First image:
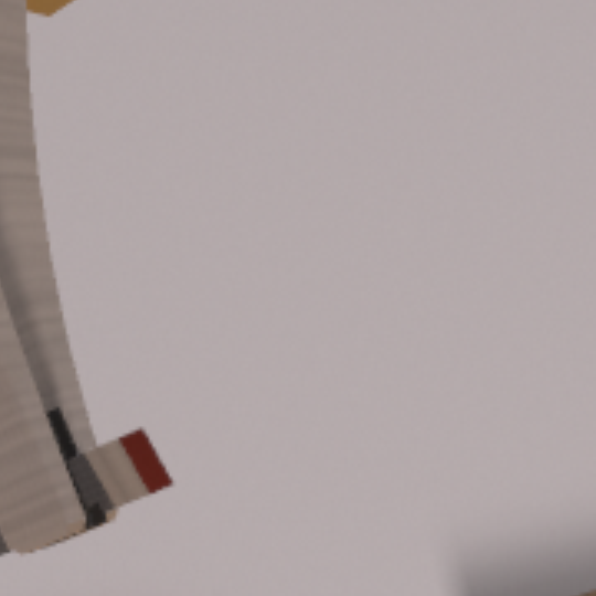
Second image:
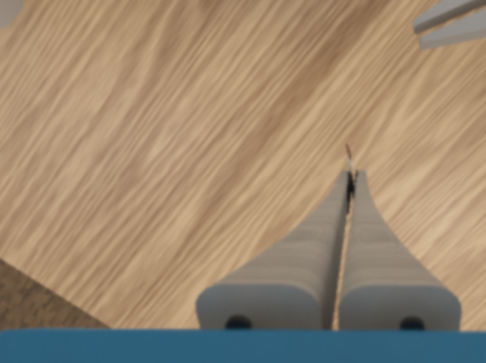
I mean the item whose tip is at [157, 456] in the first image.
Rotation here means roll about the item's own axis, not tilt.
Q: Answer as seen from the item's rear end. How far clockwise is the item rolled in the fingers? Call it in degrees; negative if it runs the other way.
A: 13

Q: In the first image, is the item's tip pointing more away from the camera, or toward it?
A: toward
